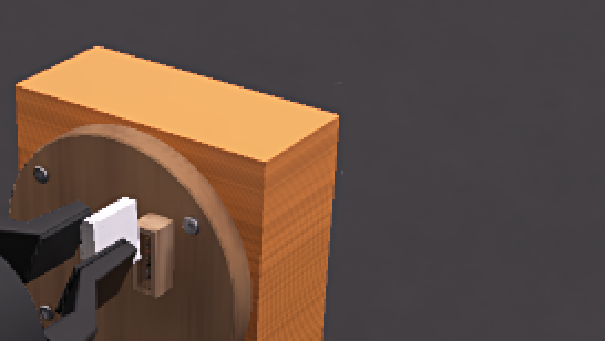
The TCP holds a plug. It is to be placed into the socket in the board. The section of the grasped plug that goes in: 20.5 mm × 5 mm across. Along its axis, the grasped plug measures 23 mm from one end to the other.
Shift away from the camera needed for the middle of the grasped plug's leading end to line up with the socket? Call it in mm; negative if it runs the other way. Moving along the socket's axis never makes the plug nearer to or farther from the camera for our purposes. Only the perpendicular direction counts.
10.2
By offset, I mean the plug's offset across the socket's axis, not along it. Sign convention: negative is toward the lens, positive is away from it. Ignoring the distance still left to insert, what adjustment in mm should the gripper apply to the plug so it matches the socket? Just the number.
10.2
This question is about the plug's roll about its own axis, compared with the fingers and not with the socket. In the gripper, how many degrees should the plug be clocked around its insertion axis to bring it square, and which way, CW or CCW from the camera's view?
29° CW
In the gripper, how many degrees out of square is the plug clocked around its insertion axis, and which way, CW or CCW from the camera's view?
29° CCW
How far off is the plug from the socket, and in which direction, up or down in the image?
11.3 mm up
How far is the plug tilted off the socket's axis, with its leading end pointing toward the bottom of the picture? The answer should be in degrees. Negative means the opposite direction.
1
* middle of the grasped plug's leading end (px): (132, 227)
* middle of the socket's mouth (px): (144, 261)
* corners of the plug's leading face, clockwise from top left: (124, 197), (136, 200), (140, 258), (128, 255)
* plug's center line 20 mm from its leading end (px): (94, 250)
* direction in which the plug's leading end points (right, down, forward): [0.58, -0.44, 0.69]
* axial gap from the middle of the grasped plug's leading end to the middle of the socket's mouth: 6.4 mm
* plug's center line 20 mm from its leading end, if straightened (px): (95, 251)
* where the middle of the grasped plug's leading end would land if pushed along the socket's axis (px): (144, 220)
